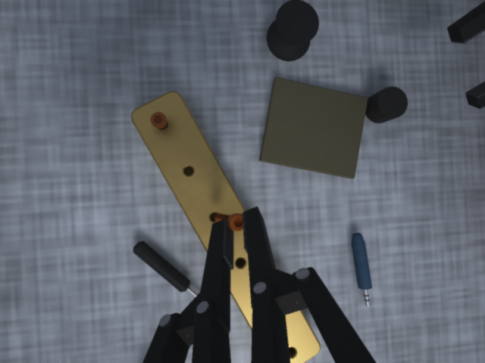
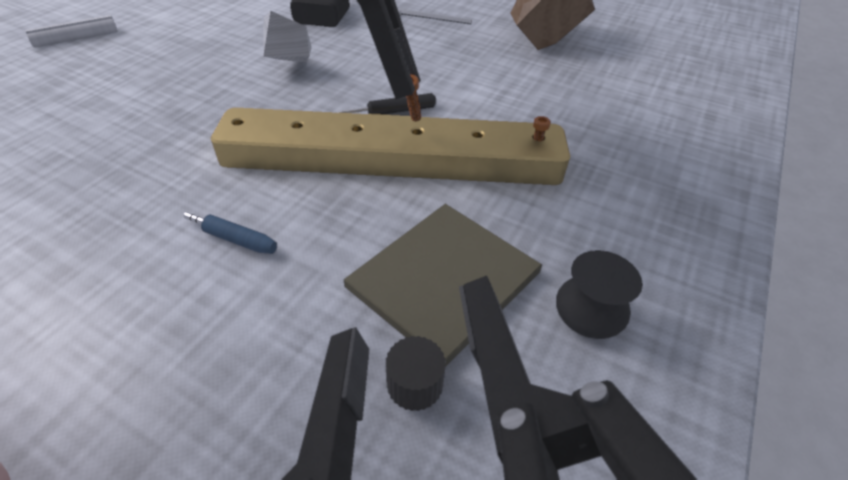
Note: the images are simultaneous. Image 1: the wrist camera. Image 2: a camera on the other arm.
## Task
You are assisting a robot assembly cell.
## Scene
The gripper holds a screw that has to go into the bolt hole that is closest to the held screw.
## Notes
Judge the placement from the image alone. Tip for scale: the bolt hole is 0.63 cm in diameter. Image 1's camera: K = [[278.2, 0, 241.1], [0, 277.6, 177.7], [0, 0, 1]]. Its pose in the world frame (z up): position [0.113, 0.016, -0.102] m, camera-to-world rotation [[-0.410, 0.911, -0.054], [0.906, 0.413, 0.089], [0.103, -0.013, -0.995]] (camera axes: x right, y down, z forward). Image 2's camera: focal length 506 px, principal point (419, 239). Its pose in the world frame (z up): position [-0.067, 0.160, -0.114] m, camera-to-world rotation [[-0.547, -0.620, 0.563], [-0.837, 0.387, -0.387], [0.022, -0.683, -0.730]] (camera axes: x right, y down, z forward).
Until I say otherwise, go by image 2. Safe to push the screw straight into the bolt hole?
Not yet. Tilt the screw's tail end 8° right and 17° away from the camera, pivoting on its tip. Move the screw 0.7 mm right and 2.7 mm away from the camera. Then guide it straight in.

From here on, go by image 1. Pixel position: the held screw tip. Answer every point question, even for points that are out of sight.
(219, 218)

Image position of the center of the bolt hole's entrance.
(214, 217)

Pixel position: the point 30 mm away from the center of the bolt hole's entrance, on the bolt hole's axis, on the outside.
(215, 224)

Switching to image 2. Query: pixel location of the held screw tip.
(416, 117)

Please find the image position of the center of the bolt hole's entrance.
(417, 130)

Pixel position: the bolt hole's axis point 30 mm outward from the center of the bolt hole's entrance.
(418, 82)

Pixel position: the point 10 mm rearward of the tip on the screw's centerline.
(413, 105)

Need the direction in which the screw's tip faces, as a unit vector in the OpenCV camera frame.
[0.12, 0.43, 0.89]

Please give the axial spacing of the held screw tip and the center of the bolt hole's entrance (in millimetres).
10.4

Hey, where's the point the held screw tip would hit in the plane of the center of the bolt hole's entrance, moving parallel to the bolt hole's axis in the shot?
(416, 133)

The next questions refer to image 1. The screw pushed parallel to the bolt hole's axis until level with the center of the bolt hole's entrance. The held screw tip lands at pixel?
(218, 216)

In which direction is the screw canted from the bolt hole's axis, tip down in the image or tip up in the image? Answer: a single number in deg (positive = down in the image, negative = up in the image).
2

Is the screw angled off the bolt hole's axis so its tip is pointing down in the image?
Yes

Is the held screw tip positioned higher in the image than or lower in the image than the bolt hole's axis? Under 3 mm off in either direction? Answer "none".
none
